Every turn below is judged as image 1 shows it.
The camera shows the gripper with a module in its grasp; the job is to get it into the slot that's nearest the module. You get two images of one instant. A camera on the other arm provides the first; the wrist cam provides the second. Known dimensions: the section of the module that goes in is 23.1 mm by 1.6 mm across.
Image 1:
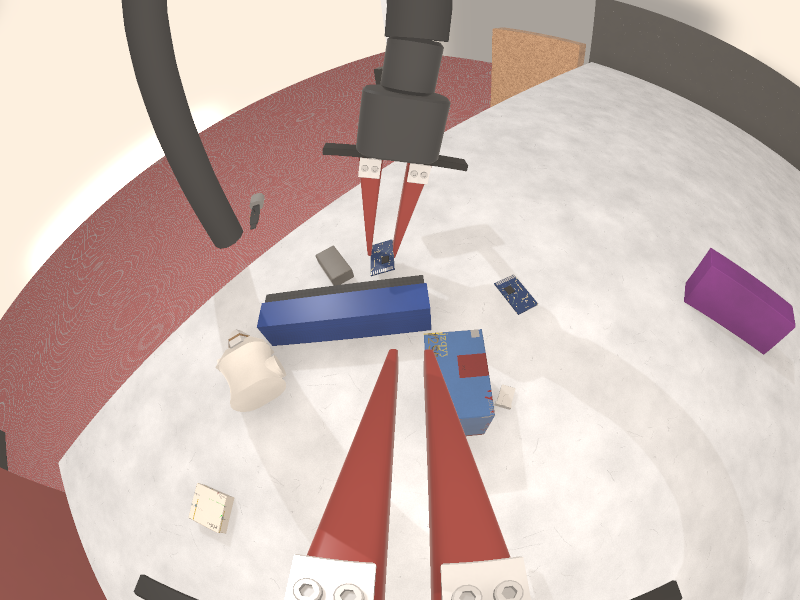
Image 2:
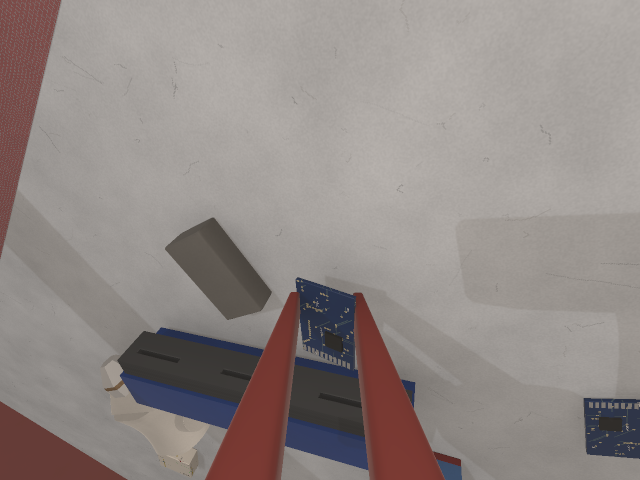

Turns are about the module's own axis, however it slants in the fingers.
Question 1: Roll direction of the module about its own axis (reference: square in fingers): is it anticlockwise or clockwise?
anticlockwise
